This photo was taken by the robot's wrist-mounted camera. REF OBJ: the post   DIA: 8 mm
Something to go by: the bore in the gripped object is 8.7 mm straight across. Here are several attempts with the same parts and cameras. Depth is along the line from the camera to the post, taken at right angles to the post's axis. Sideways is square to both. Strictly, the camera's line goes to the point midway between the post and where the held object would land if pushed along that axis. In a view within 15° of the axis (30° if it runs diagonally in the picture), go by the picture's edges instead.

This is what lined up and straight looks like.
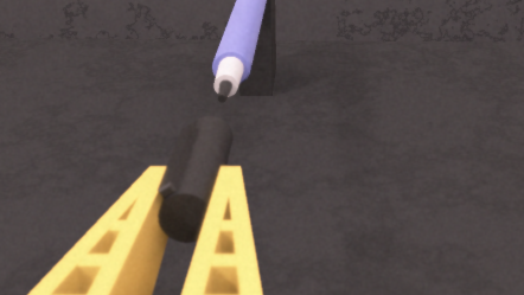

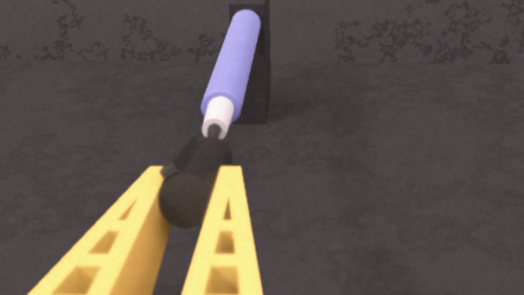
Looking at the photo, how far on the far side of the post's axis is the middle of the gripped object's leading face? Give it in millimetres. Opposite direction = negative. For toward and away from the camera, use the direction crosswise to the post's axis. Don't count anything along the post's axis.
-2.6

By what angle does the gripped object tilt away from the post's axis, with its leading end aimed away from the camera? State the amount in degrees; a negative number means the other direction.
+14
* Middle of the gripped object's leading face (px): (210,158)
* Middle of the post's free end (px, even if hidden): (209,145)
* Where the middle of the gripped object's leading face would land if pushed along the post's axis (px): (216,138)
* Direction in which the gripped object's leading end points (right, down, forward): [-0.01, -0.05, 1.00]
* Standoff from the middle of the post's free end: 11.9 mm

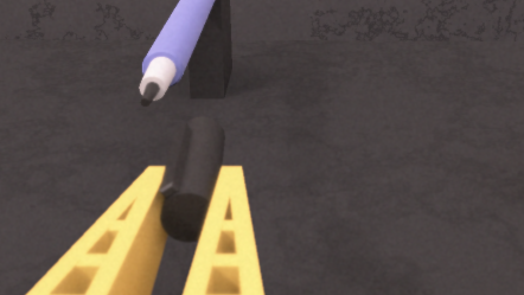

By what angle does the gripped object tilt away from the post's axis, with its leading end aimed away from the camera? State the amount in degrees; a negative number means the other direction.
+1
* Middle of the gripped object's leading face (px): (202,136)
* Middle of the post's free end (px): (145,102)
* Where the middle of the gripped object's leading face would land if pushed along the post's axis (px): (206,122)
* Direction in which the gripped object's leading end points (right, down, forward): [-0.07, -0.29, 0.96]
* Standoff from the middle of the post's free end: 8.9 mm

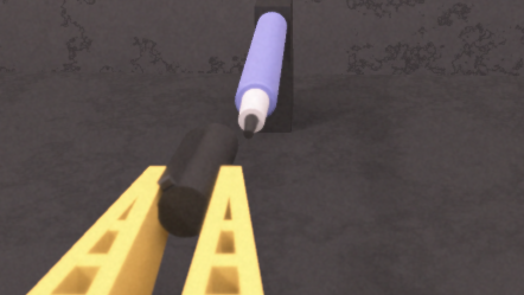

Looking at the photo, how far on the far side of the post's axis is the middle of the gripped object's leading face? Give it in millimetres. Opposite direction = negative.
+3.2

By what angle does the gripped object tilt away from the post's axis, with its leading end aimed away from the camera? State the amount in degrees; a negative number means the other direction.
+2
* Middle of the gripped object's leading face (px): (216,144)
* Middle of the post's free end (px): (248,134)
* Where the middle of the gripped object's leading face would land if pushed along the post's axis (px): (218,138)
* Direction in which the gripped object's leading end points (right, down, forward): [0.05, -0.21, 0.98]
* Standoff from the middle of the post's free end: 3.5 mm
